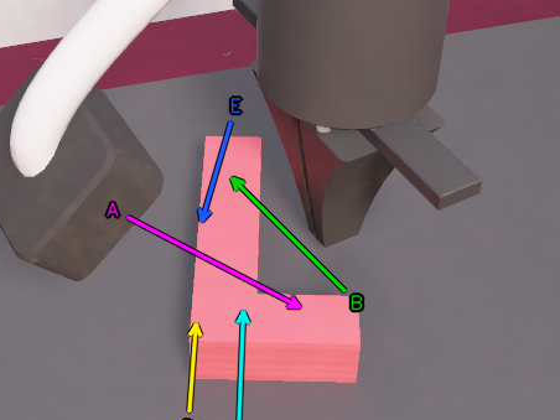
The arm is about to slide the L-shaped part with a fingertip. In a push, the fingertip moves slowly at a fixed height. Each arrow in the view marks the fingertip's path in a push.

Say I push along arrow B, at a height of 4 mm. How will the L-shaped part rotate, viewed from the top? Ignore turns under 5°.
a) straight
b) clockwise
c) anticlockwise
c
